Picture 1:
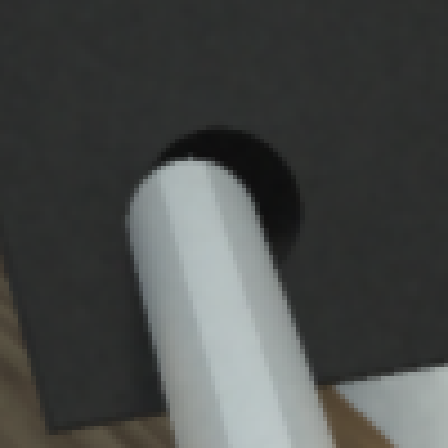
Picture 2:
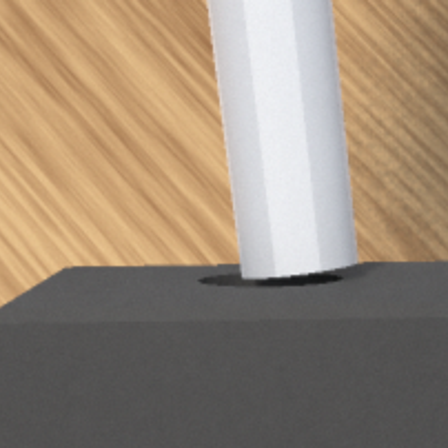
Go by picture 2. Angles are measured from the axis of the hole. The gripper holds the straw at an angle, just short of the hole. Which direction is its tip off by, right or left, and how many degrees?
Right, 6 degrees
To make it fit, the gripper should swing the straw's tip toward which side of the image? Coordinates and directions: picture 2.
Left
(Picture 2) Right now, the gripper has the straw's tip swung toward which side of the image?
Right
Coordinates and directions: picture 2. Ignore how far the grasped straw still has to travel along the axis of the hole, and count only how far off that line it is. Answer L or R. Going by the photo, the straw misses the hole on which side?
R
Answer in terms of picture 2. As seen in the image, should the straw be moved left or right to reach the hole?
Left
